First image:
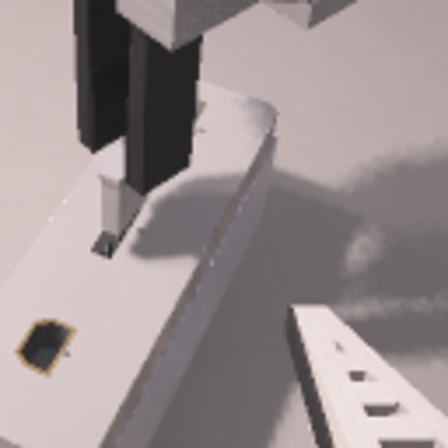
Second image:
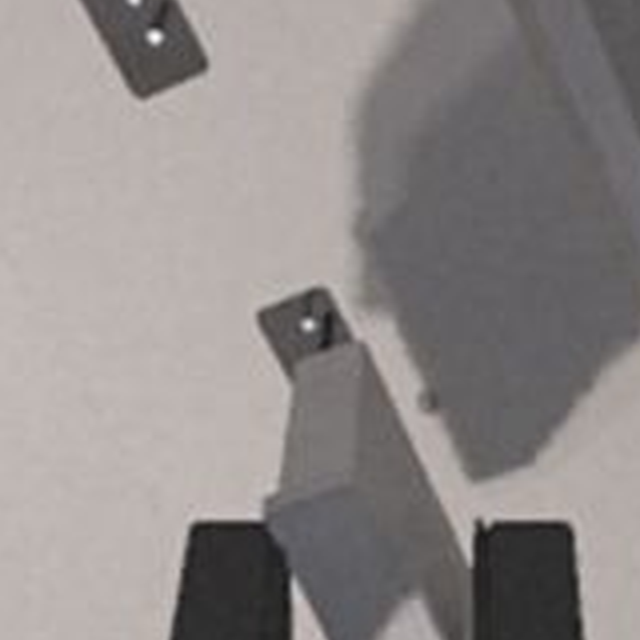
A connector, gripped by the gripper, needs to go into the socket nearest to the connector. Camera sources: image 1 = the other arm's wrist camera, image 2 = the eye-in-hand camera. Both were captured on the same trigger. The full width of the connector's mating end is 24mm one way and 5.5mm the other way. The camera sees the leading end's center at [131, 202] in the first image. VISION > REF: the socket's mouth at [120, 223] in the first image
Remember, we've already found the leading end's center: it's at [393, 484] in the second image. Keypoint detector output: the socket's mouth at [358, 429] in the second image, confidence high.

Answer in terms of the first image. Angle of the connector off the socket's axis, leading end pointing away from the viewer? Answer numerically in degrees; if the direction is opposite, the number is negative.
-0.8
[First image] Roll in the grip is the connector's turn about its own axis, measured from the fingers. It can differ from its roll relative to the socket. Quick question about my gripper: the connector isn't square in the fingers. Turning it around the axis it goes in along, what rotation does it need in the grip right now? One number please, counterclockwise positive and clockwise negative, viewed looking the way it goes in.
-21.8°
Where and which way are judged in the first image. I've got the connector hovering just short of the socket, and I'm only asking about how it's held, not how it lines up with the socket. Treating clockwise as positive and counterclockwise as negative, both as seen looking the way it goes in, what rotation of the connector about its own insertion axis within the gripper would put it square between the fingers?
21.8°
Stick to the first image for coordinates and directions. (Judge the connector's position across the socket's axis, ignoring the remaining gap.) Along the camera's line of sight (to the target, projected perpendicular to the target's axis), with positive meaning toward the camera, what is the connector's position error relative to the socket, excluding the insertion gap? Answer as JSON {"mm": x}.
{"mm": 1.4}
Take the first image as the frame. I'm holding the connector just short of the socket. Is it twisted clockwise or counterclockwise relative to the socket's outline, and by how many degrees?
Clockwise, 2.3 degrees.
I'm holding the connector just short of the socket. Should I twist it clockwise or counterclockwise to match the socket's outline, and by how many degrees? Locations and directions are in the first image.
Counterclockwise, 2.3 degrees.
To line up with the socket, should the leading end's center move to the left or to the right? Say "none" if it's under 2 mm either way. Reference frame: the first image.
left
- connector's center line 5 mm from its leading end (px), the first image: [131, 189]
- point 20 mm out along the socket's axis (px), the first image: [121, 173]
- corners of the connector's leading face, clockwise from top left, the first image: [143, 169], [161, 177], [119, 237], [100, 229]
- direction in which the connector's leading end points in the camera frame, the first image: [0.01, 0.69, 0.72]
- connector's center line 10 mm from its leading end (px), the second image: [388, 557]
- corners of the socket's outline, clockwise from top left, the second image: [250, 312], [325, 281], [459, 538], [389, 565]
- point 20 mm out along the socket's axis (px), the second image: [350, 570]
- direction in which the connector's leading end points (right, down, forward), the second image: [0.01, -0.55, 0.83]
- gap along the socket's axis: 10.2 mm
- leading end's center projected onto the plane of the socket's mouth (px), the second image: [395, 416]
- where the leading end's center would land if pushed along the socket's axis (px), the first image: [130, 227]
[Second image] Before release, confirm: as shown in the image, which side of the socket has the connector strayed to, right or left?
Right
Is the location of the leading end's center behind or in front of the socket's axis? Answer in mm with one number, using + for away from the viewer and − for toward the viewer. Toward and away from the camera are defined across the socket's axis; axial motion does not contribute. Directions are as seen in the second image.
-1.3
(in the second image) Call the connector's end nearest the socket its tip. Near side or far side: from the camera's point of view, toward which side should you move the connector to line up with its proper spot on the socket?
Far side
